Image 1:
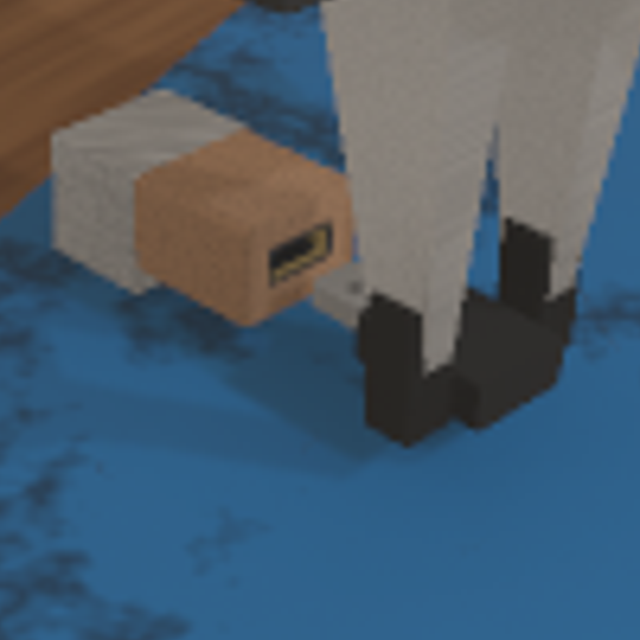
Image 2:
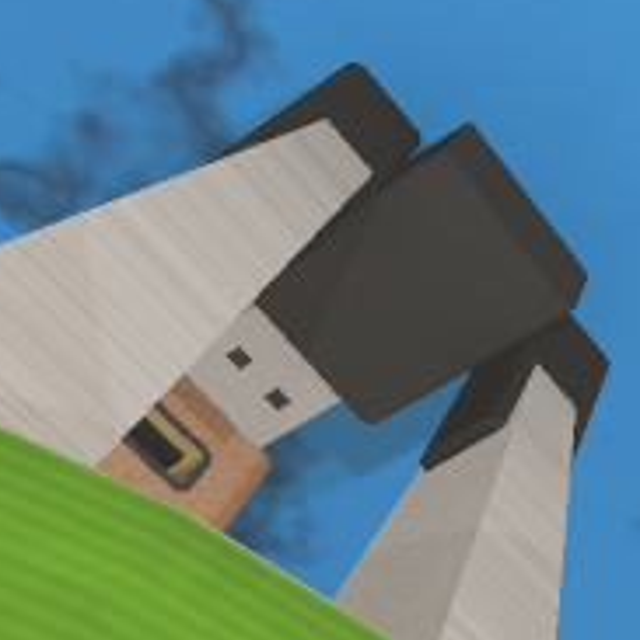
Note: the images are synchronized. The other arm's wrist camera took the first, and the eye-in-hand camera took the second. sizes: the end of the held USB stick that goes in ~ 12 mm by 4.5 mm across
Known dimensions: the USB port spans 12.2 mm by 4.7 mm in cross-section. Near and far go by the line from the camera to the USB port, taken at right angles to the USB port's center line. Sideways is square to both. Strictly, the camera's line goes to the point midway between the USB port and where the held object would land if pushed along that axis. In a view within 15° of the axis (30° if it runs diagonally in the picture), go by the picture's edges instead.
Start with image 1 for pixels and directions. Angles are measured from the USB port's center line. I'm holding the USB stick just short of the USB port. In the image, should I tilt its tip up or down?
Down
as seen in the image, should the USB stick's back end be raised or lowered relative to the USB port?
it should be raised.
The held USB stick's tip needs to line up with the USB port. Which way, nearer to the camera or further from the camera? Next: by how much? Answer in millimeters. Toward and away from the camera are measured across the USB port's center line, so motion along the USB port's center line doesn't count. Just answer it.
further, 1.0 mm
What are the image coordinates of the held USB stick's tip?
(339, 278)
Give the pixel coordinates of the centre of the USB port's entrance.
(300, 253)
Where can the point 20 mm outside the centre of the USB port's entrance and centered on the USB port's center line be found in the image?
(398, 301)
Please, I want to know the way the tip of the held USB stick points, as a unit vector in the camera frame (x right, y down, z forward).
[-0.72, -0.35, 0.60]
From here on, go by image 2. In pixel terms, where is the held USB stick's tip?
(223, 394)
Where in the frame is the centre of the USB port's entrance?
(147, 426)
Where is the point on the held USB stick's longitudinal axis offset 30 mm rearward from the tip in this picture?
(469, 247)
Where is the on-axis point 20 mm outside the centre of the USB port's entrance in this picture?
(294, 333)
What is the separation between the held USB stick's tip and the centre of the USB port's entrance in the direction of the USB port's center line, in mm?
9.3 mm
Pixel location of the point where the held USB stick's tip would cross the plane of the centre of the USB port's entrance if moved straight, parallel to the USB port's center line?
(157, 436)
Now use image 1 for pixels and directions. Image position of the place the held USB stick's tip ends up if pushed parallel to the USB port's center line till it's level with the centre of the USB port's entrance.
(294, 256)
